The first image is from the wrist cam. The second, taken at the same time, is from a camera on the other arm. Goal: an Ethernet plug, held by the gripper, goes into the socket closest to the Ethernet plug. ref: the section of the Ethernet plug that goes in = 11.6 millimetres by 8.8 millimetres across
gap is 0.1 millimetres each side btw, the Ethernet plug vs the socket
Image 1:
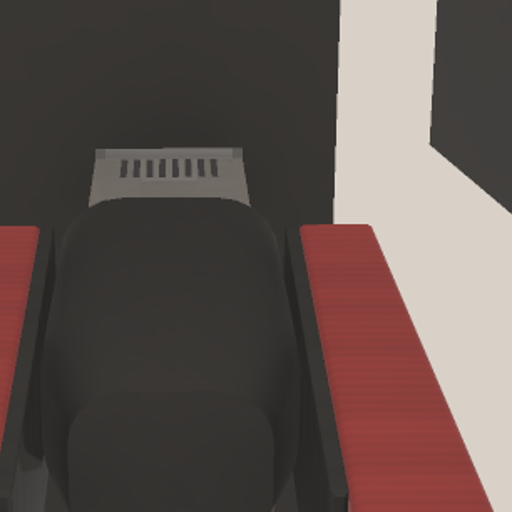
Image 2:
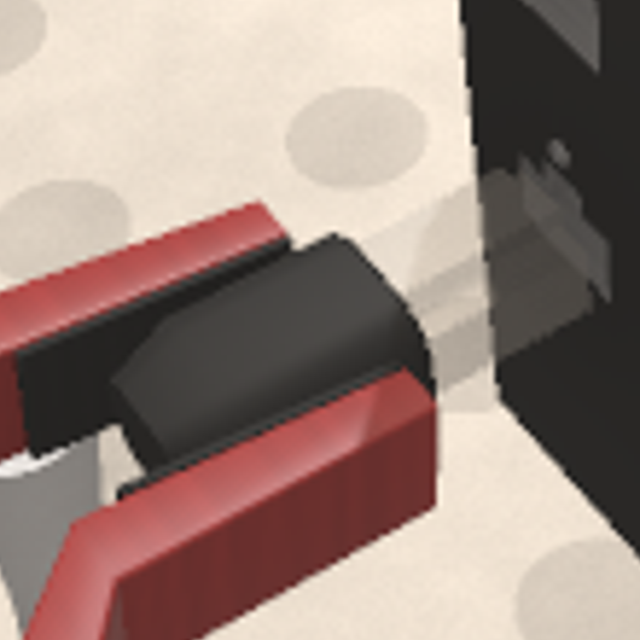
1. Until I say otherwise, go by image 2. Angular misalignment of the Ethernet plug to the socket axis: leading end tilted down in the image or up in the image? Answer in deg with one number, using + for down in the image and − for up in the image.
0
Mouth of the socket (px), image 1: (169, 188)
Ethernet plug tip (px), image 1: (169, 196)
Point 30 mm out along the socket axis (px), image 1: (170, 392)
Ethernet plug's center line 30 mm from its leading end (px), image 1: (170, 408)
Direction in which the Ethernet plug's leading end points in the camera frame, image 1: [0.00, -0.26, 0.96]
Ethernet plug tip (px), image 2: (547, 237)
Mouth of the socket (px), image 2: (565, 227)
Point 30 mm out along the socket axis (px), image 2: (237, 405)
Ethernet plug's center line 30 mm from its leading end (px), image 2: (218, 415)
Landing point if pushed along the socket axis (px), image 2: (565, 227)
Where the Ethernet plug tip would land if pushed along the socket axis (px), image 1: (169, 188)
